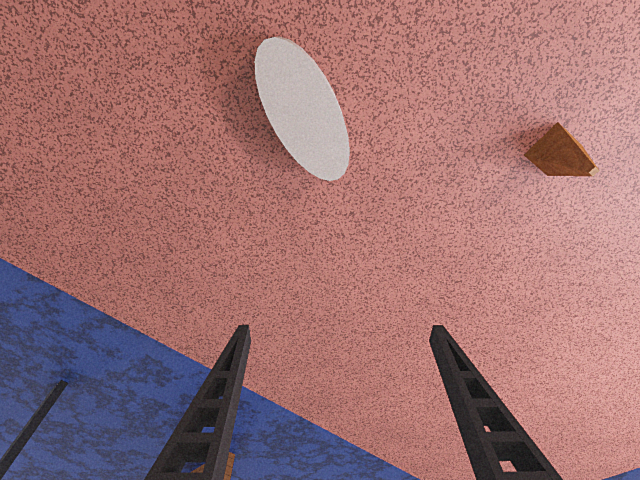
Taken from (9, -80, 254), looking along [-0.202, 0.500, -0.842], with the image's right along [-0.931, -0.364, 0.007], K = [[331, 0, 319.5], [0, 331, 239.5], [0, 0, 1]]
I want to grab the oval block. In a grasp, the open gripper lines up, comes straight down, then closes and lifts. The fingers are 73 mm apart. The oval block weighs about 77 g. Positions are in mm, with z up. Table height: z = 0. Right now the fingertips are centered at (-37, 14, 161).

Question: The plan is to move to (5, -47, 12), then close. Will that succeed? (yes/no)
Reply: yes

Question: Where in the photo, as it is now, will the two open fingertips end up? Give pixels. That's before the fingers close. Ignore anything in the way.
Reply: (250, 85) and (359, 86)

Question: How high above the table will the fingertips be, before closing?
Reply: 12 mm
